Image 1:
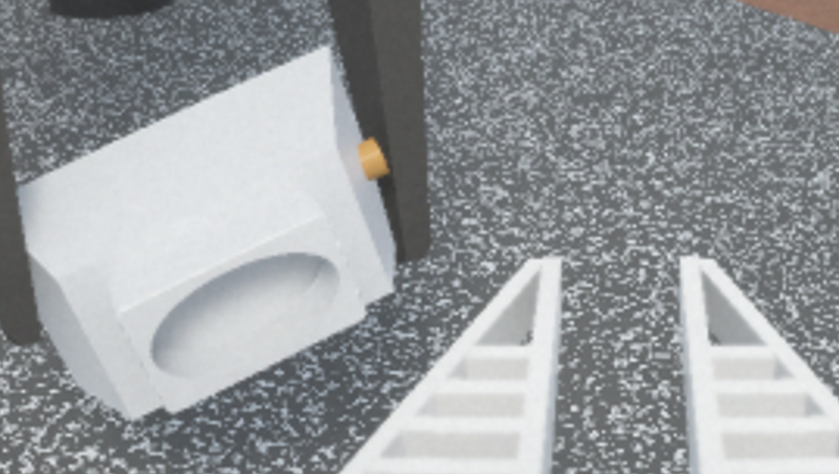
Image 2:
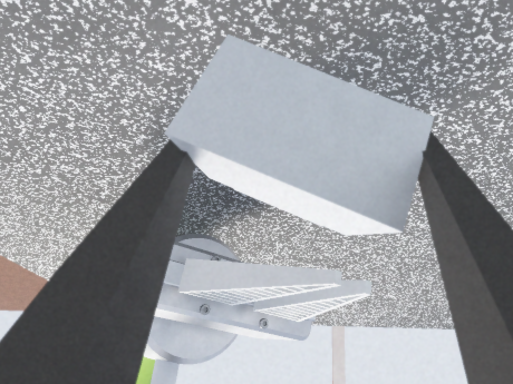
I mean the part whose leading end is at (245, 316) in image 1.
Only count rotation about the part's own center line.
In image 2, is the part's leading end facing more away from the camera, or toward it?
Away

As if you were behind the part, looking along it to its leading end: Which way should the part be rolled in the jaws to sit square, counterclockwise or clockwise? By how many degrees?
Counterclockwise, 20 degrees

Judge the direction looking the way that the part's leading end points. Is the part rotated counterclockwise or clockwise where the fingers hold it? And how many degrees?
Clockwise, 20 degrees
